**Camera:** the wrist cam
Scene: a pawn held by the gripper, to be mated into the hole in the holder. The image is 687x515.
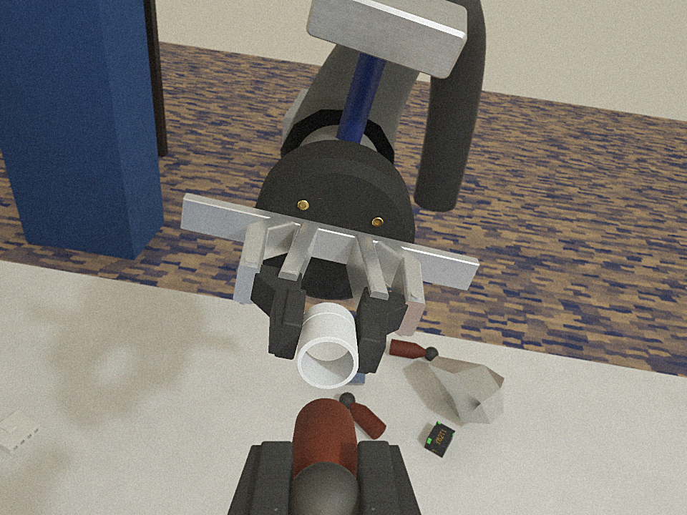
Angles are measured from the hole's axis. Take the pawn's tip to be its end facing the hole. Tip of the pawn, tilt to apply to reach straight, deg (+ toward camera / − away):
22°
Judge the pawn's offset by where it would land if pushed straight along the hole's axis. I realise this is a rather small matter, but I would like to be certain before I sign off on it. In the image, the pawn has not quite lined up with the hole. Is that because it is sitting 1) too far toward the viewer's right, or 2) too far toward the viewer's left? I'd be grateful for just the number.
2
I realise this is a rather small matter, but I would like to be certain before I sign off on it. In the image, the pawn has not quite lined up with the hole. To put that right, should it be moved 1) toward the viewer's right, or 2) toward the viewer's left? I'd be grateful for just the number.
1
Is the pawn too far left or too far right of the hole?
left
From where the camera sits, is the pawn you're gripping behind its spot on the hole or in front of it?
Behind
